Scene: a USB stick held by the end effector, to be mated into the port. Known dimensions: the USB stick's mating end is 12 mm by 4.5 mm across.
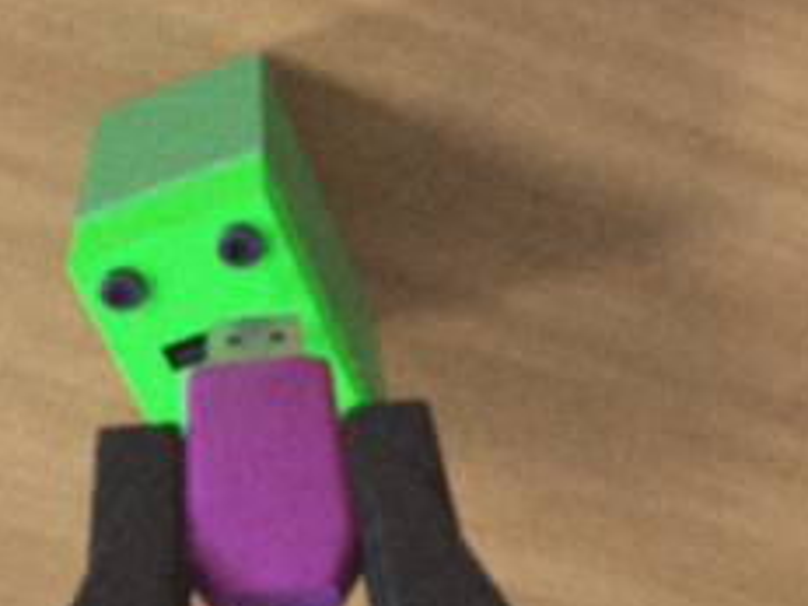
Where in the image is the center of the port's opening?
(205, 345)
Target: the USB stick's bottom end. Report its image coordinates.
(254, 328)
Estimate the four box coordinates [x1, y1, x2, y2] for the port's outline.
[157, 316, 254, 374]
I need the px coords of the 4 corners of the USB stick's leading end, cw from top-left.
(207, 317), (299, 309), (301, 338), (210, 346)
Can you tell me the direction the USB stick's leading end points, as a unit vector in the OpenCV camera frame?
[-0.06, -0.55, 0.83]
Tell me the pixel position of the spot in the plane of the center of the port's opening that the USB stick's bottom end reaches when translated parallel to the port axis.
(254, 303)
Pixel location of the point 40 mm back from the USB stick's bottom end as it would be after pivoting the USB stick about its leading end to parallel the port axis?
(259, 518)
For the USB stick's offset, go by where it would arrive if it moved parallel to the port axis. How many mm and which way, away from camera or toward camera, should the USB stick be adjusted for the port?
6.6 mm away from the camera.
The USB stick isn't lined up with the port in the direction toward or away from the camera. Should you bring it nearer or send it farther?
Farther
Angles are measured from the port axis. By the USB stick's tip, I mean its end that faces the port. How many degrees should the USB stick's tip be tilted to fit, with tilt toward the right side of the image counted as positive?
2°
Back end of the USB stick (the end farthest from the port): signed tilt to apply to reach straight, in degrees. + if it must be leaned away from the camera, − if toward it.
-5°
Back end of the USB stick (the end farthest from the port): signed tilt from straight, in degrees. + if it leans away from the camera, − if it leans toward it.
5°
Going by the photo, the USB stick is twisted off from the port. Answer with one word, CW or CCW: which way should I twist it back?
CCW
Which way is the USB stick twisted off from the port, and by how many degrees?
Clockwise, 18°
